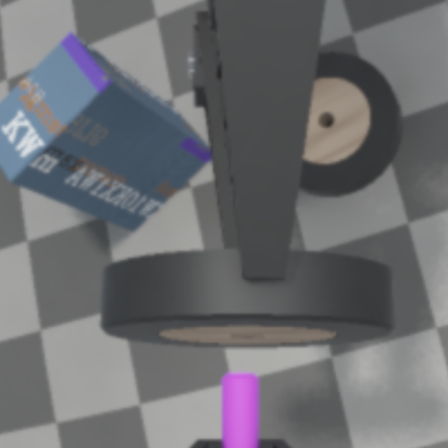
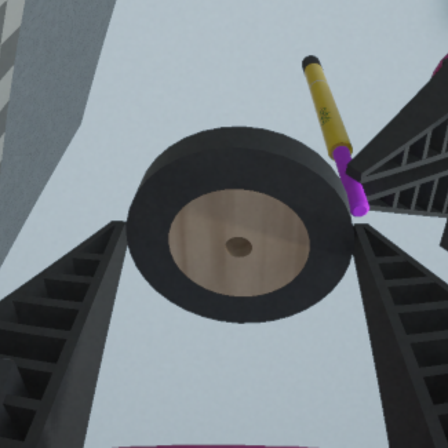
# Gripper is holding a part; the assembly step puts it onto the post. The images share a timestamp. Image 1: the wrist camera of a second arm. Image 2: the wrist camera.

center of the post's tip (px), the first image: (240, 372)
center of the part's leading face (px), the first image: (247, 336)
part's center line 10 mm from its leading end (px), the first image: (247, 284)
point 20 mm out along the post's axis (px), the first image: (240, 242)
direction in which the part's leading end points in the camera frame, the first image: [-0.01, 0.95, -0.30]
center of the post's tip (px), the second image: (360, 211)
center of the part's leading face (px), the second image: (241, 219)
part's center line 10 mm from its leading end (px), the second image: (239, 243)
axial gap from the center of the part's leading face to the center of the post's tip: 7 mm
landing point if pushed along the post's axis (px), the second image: (241, 205)
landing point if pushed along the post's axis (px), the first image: (247, 371)

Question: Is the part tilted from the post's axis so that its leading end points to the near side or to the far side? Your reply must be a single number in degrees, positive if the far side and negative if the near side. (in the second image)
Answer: 1

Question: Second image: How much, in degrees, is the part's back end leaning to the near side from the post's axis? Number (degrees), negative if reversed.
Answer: 1

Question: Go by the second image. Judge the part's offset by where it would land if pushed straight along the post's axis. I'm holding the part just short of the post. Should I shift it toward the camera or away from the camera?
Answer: I should shift it away from the camera.

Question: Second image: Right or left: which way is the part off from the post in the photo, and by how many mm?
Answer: Left, 31 mm

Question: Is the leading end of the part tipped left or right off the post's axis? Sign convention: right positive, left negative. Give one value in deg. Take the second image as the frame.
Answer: 4
